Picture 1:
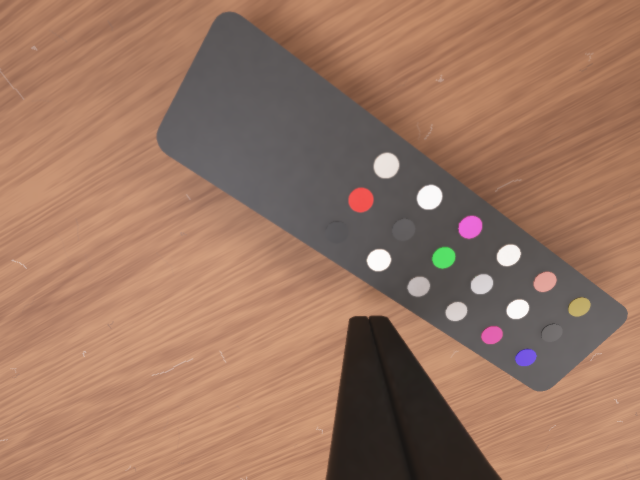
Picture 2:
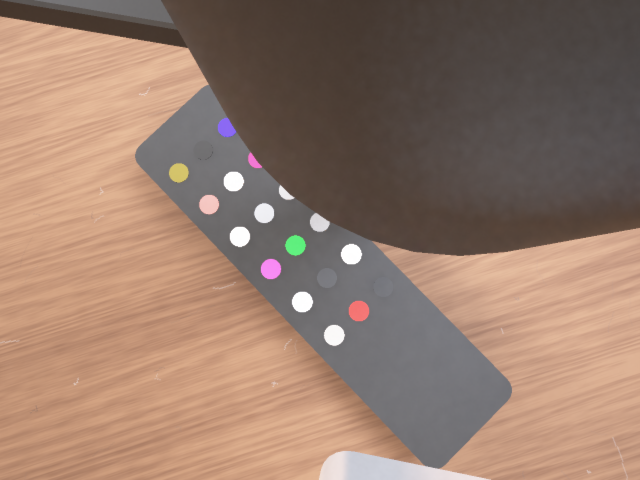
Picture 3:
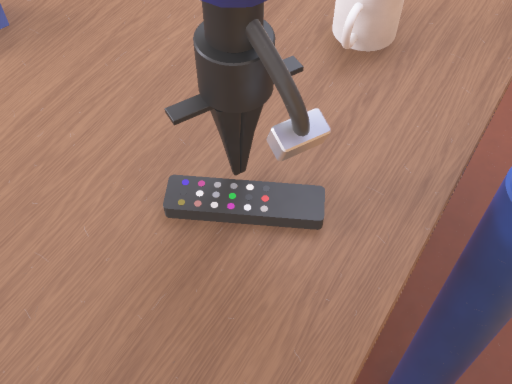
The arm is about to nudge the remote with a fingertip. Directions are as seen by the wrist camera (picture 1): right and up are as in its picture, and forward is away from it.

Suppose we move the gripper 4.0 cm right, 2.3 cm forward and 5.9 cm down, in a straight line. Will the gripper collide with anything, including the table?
No
